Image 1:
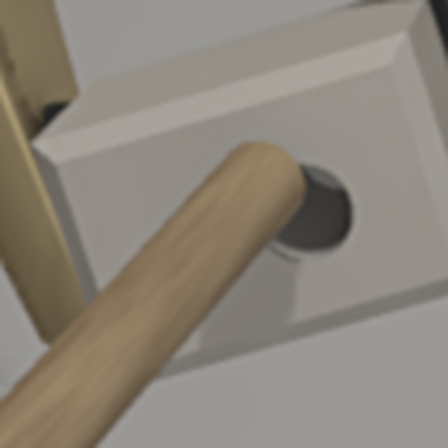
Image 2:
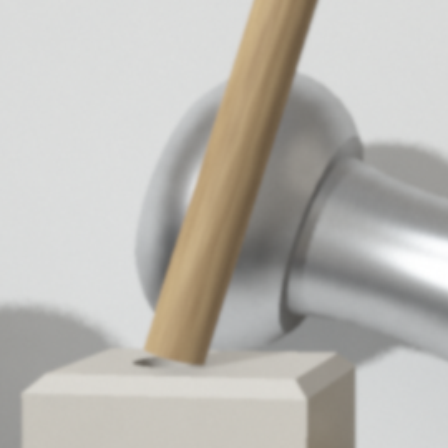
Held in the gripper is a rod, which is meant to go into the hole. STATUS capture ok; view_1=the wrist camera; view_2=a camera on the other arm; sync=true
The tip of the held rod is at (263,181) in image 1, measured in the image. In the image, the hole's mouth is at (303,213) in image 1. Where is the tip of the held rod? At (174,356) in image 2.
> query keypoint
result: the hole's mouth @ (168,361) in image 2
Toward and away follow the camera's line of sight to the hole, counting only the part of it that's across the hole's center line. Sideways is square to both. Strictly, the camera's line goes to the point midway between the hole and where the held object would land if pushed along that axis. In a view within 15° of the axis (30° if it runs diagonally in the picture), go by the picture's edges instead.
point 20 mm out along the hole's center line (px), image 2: (168,134)
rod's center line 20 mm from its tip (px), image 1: (131,330)
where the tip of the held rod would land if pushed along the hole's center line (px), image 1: (265,177)
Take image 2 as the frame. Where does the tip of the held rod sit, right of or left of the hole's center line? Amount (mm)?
0.4 mm right
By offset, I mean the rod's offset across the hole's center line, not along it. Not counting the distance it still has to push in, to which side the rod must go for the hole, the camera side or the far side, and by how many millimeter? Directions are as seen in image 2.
To the far side, 3.1 mm.
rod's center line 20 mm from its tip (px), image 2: (243,135)
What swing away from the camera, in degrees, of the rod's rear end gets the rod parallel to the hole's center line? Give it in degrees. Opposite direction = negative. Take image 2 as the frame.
-1
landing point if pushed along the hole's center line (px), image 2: (174,367)
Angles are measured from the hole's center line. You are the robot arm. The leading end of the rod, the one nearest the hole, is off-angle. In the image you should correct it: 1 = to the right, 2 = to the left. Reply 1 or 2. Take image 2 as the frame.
1
